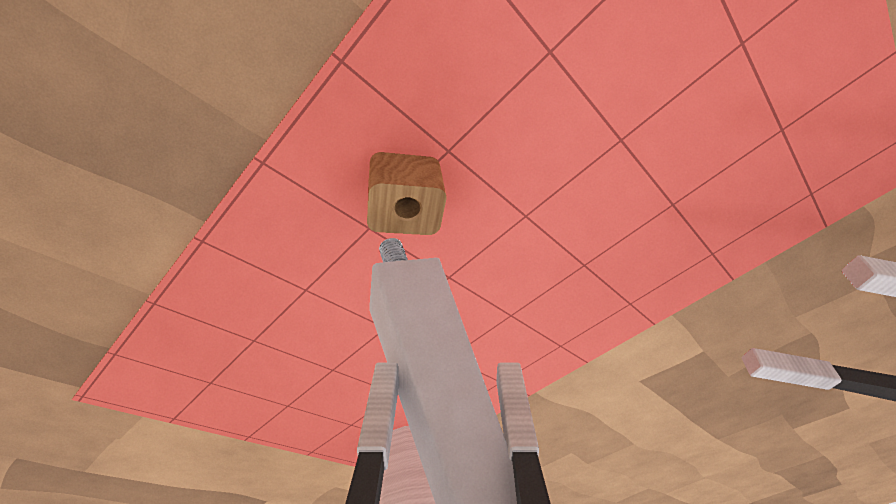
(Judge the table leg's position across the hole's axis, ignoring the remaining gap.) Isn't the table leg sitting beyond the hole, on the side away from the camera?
Yes
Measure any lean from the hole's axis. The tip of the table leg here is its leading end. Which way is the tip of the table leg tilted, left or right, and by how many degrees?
Left, 12 degrees
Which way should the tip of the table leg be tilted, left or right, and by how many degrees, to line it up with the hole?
Right, 12 degrees
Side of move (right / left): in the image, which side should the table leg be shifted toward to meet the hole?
Right
